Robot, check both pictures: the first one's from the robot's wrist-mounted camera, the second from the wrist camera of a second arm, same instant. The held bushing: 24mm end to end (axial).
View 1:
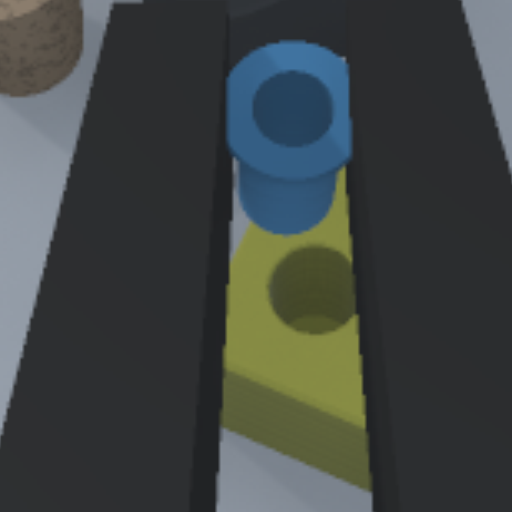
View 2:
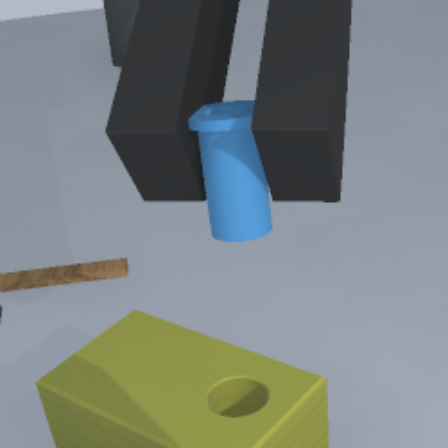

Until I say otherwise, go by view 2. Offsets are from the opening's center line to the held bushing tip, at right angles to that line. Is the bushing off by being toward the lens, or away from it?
Away from the lens, 2.3 mm.
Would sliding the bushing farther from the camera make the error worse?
Yes
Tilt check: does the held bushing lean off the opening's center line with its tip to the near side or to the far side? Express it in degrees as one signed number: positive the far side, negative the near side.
-6.5
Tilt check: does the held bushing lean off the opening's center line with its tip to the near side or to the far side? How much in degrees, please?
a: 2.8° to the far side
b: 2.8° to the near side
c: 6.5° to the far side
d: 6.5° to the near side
d
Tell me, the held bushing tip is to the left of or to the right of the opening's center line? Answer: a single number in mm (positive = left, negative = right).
-4.8
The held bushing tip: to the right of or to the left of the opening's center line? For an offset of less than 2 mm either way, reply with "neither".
right
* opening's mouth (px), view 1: (315, 288)
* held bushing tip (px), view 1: (286, 188)
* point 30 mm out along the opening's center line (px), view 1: (317, 196)
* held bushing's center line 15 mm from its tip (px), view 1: (290, 141)
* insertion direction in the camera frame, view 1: [-0.01, 0.59, 0.81]
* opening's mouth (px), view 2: (237, 395)
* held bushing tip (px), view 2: (241, 230)
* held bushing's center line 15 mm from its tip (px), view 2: (233, 157)
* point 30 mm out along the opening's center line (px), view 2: (223, 280)
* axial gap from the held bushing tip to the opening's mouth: 39.6 mm
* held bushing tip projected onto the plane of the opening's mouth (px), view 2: (258, 386)
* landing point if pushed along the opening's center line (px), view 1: (288, 312)
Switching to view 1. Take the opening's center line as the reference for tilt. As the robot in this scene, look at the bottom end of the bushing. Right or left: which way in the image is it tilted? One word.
left
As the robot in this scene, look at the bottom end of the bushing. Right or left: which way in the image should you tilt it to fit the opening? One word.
right
